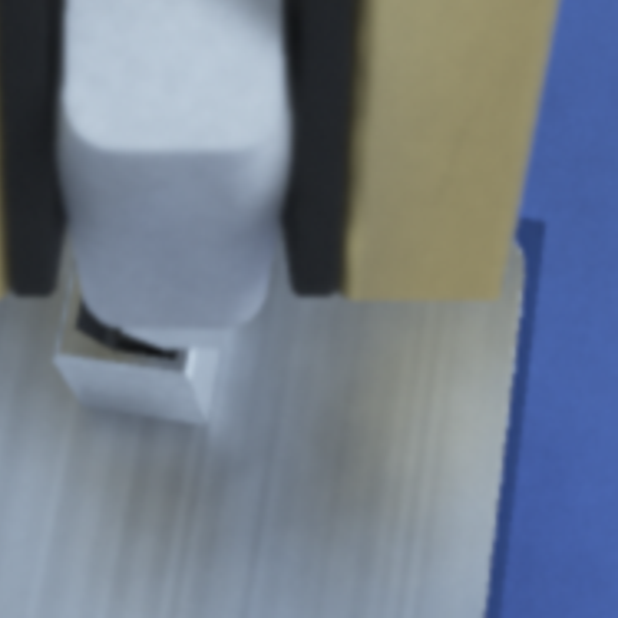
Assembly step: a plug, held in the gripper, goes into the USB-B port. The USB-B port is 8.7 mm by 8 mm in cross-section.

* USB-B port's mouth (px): (134, 297)
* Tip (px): (173, 295)
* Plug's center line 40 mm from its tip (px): (173, 49)
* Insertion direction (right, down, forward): [0.10, 0.31, 0.94]
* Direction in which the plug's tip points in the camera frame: [0.00, 0.29, 0.96]

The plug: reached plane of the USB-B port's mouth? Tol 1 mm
No
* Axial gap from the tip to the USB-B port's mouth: 5 mm
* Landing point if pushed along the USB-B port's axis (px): (181, 317)
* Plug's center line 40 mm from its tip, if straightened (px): (86, 31)

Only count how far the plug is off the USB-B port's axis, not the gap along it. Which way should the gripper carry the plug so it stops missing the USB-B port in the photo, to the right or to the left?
It should carry it to the left.

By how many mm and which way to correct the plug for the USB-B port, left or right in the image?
3 mm left

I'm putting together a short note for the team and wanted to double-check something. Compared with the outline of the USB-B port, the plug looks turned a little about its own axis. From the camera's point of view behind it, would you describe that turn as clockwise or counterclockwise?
Counterclockwise

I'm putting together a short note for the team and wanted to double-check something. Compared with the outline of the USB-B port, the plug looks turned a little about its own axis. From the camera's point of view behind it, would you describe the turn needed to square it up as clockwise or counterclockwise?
Clockwise

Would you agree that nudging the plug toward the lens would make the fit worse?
Yes

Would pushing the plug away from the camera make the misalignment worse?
No

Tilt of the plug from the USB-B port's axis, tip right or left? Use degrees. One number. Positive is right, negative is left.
-5

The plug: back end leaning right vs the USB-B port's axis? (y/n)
Yes

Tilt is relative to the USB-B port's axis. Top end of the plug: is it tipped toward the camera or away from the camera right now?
toward

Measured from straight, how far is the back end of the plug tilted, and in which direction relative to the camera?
3°, toward the camera
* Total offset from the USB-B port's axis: 4 mm
